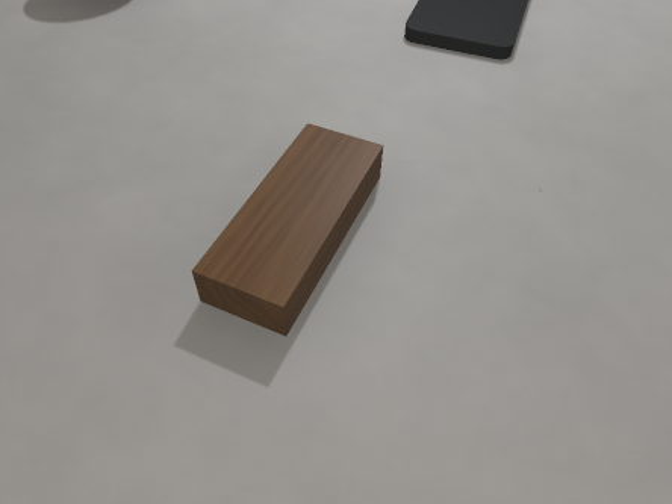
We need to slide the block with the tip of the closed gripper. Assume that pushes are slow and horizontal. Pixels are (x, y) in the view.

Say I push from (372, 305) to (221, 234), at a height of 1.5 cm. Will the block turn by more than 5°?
Yes
